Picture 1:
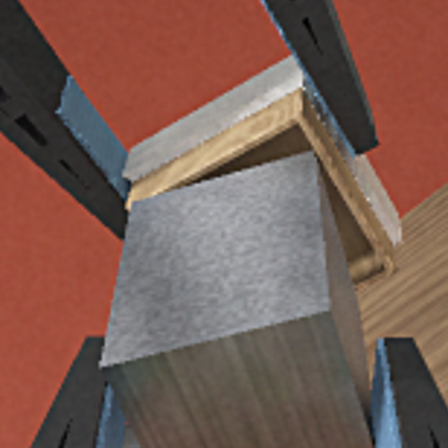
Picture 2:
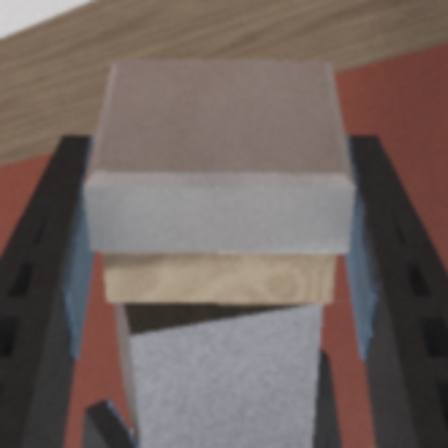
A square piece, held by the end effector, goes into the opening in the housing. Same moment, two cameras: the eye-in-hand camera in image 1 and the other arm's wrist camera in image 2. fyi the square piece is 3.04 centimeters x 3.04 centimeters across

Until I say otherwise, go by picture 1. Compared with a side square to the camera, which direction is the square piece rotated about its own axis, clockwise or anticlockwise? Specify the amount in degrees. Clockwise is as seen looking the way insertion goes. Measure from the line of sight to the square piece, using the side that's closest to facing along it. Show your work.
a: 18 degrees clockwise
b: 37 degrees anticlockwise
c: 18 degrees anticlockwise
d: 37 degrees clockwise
Across its leading end, its midline runs from (164, 278) to (337, 231)
Square to the camera, that would run from (158, 255) to (340, 255)
So it's rolled about 18° anticlockwise
So: c

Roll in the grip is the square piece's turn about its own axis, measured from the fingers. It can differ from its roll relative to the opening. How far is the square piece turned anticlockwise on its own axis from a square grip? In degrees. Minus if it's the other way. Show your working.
Across its leading end, its midline runs from (164, 278) to (337, 231)
Square in the fingers, that would run from (158, 255) to (340, 255)
So it's rolled about 17° anticlockwise
So: +17

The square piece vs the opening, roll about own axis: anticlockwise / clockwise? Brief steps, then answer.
Across its leading end, its midline runs from (164, 278) to (337, 231)
Matched to the opening, that would run from (173, 294) to (329, 213)
So it's rolled about 14° clockwise
So: clockwise

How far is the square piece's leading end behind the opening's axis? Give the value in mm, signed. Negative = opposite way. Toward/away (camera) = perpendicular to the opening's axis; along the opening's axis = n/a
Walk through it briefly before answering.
Picture 1: leading end at (249, 255), opening at (263, 241)
Picture 2: leading end at (207, 255), opening at (220, 236)
Let g be the gap along the axis, d the offset away from picture 1's camera, and s the offset to the right in picture 1
s ≈ -2.2 mm
In picture 1 it looks 2.4 mm out along the axis: 0.49 g + 0.87 d + 0.01 s = 2.4
In picture 2 it looks 3.3 mm out along the axis: 0.79 g - 0.51 d - 0.33 s = 3.3
Solving: g = 3.7 mm, d = 0.7 mm
So: +0.7

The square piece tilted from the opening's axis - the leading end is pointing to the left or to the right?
left
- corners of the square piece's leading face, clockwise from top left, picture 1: (131, 202), (314, 149), (359, 304), (193, 346)
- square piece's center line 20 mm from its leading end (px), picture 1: (248, 325)
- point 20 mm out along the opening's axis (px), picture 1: (260, 306)
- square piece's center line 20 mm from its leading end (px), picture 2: (209, 339)
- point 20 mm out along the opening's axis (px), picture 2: (220, 325)
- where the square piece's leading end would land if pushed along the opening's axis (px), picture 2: (206, 238)
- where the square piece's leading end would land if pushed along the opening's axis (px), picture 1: (250, 244)

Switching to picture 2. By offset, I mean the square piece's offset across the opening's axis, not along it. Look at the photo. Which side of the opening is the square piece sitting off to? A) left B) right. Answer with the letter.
A

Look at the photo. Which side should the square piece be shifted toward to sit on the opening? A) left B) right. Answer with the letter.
B

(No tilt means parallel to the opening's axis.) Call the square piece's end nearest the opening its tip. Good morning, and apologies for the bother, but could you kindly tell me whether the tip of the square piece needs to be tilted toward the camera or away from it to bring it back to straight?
Away

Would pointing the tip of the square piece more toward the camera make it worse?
Yes
